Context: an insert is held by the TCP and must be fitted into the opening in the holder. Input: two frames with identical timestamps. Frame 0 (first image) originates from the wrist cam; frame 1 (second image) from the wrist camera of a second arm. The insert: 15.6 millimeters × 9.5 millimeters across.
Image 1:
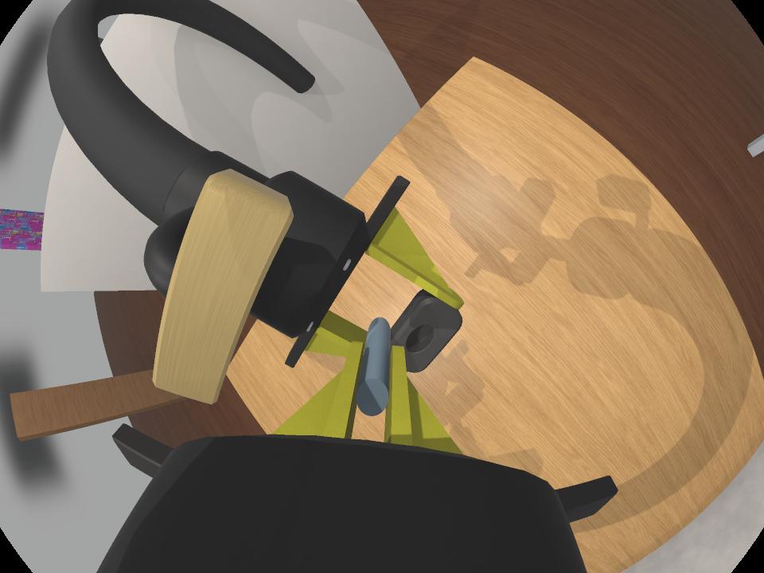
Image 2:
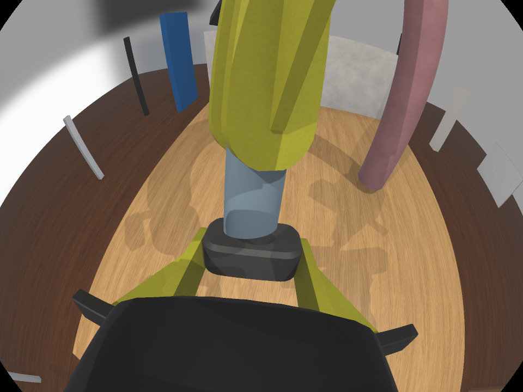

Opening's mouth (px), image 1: (419, 339)
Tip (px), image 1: (379, 333)
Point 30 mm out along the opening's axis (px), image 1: (425, 376)
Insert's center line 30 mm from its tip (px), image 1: (374, 378)
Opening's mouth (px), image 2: (255, 235)
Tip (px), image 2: (251, 227)
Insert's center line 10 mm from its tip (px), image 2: (254, 194)
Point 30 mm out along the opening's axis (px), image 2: (262, 169)
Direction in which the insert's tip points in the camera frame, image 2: [-0.11, 0.91, 0.41]
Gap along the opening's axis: 2.02 cm
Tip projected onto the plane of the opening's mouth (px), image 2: (246, 276)
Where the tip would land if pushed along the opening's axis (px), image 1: (381, 313)
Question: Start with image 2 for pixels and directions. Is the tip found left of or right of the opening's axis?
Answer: Left
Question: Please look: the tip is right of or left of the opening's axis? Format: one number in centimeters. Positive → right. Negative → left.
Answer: -0.16
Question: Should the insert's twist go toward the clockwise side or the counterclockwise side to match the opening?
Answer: clockwise
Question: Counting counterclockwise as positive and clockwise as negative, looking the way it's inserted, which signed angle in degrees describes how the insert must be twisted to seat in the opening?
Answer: -27°
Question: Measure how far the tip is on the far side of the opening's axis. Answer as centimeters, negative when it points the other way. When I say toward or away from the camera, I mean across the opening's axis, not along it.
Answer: -2.40
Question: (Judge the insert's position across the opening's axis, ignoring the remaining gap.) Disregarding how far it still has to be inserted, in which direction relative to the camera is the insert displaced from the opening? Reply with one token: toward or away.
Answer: toward
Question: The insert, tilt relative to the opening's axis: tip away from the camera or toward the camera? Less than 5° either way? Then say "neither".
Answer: neither
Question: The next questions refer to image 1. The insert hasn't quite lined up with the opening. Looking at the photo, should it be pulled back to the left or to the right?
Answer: It should be pulled back to the right.
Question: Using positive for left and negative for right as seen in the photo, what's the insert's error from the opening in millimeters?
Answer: +18.4 mm
